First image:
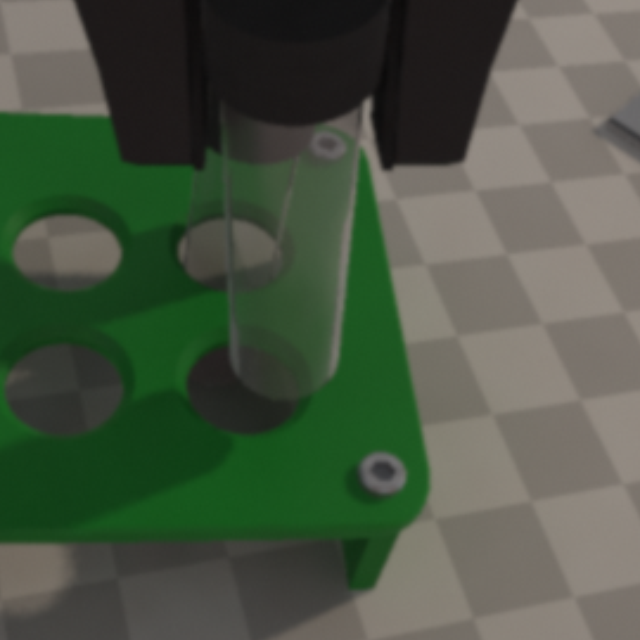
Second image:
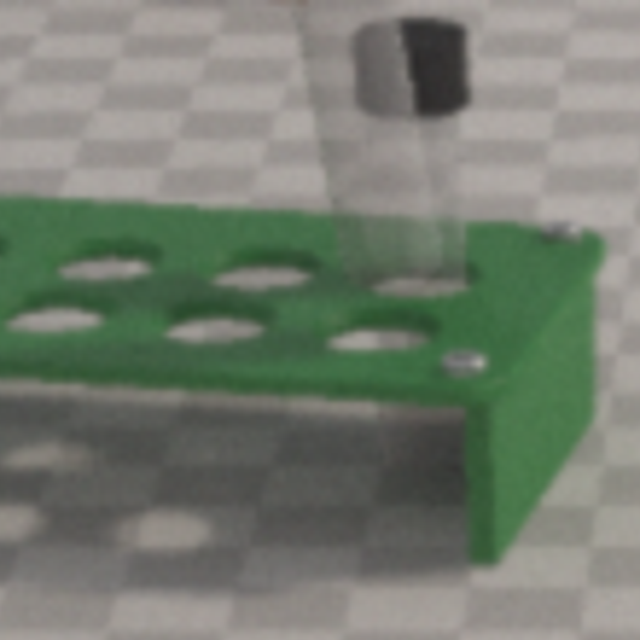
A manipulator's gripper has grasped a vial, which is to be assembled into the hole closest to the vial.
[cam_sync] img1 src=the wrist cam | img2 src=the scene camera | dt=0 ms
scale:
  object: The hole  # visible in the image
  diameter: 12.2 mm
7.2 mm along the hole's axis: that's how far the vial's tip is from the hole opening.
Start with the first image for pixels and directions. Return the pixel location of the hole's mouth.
(244, 379)
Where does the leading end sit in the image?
(284, 357)
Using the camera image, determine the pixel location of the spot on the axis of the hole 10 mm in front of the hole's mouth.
(256, 321)
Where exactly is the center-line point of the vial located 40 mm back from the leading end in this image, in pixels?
(293, 69)
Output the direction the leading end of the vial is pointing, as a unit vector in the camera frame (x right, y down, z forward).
[0.00, 0.57, 0.82]
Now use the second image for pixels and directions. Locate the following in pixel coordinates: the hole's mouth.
(377, 328)
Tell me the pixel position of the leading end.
(395, 272)
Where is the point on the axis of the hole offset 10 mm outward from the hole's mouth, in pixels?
(373, 239)
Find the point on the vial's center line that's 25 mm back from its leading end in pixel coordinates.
(351, 48)
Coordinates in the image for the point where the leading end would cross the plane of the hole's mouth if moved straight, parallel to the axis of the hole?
(397, 337)
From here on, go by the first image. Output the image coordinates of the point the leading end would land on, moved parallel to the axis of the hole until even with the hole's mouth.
(274, 398)
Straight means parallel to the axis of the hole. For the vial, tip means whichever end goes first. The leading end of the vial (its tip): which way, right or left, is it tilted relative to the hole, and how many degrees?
Right, 6.4°
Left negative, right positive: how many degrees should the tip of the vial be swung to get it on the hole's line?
-6.4°
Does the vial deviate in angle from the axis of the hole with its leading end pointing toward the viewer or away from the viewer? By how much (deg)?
away, 6.0 deg
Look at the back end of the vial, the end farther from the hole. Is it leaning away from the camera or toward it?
Toward it
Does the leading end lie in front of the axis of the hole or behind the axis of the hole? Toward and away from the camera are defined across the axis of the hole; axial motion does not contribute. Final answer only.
in front
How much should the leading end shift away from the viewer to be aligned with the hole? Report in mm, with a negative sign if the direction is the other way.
1.5
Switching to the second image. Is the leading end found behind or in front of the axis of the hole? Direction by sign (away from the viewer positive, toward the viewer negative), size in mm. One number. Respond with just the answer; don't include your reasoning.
-3.0
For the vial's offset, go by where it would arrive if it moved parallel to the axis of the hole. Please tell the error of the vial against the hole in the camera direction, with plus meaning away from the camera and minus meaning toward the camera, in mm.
-3.0 mm
